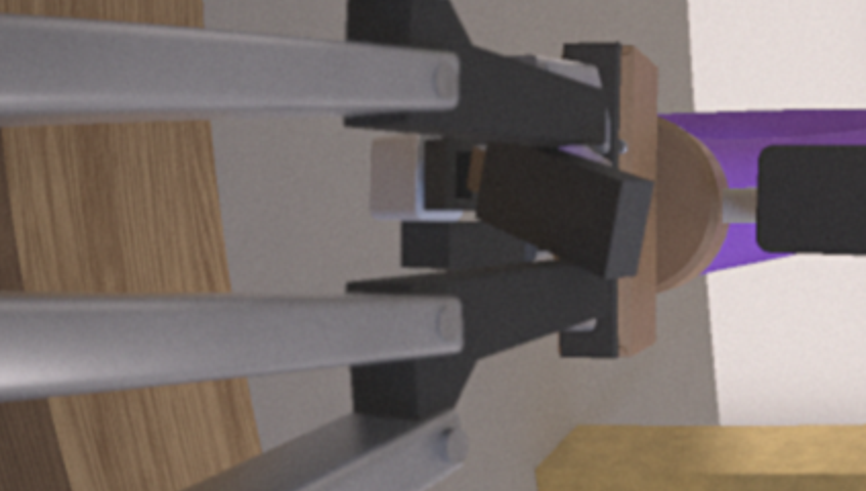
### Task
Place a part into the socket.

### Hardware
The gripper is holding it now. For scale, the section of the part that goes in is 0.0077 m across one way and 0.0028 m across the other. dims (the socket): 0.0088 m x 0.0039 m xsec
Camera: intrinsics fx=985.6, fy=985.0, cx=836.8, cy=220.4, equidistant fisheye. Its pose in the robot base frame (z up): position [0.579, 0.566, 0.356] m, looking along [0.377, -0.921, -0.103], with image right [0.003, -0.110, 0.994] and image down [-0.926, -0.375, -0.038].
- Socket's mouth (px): (464, 174)
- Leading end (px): (476, 166)
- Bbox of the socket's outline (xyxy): [455, 149, 472, 199]
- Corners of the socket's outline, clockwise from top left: (456, 149), (472, 151), (471, 199), (455, 198)
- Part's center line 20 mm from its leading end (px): (544, 195)
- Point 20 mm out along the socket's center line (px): (535, 170)
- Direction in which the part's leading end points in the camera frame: [-0.81, -0.27, 0.51]
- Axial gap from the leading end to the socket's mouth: 4.3 mm
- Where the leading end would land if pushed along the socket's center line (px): (461, 167)

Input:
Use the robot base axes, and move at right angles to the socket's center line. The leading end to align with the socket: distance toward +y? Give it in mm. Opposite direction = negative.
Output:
-1.0

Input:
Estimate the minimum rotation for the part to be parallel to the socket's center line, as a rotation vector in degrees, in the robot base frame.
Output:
[-4, 14, -7]

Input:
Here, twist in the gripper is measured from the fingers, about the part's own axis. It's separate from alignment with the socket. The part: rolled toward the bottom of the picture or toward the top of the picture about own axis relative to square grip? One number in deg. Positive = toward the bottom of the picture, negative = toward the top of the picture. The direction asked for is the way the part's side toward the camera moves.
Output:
0

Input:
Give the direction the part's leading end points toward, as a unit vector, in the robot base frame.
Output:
[0.44, -0.28, -0.85]

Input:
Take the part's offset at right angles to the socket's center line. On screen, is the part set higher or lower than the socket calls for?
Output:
higher

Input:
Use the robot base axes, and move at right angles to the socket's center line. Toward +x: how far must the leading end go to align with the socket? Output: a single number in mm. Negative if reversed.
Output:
-0.9

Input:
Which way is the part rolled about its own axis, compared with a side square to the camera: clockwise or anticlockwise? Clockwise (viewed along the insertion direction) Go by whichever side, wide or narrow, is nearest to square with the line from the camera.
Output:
Anticlockwise

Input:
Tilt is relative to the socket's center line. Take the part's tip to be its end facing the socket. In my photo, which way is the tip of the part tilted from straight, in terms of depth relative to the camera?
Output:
Away from the camera

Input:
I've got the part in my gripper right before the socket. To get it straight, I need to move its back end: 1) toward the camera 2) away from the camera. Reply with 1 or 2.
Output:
2

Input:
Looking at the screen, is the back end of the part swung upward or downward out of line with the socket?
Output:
downward

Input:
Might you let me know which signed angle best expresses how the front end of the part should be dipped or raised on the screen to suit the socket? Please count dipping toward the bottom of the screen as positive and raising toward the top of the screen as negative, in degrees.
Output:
+16°

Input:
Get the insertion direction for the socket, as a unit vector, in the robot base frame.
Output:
[0.19, -0.38, -0.91]
